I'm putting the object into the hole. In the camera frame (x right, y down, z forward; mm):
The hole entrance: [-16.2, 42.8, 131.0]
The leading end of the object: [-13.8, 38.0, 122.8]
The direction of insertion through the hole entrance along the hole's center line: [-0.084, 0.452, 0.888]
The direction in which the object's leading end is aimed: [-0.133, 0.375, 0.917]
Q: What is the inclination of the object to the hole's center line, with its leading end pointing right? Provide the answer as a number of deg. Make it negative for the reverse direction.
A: -3
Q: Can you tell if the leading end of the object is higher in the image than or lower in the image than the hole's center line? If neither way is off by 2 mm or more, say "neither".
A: neither
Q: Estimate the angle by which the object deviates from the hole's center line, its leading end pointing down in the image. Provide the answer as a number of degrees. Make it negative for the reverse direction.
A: -5
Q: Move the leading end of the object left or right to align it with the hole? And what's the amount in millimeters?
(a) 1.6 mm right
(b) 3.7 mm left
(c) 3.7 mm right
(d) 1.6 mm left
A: d
